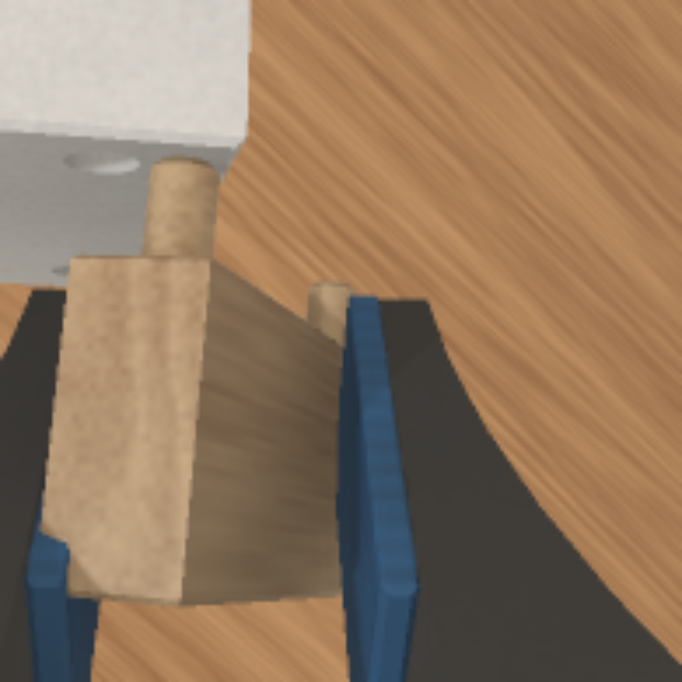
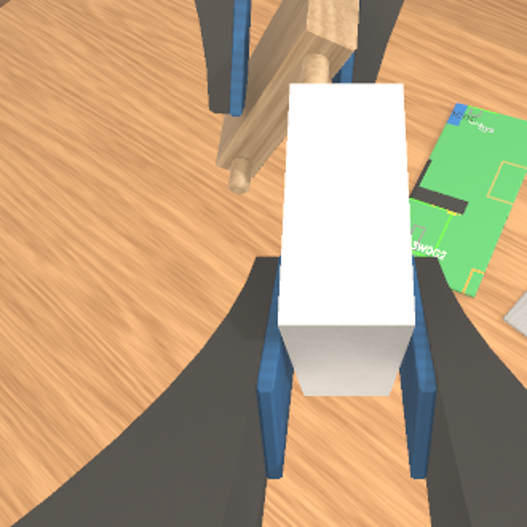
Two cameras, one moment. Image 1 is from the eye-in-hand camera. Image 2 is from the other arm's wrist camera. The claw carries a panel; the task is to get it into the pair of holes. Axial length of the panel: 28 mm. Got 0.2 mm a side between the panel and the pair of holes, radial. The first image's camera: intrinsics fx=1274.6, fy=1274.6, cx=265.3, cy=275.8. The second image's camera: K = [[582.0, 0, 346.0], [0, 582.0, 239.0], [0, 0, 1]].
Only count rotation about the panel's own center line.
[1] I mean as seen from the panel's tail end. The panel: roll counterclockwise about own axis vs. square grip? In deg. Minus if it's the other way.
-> 20
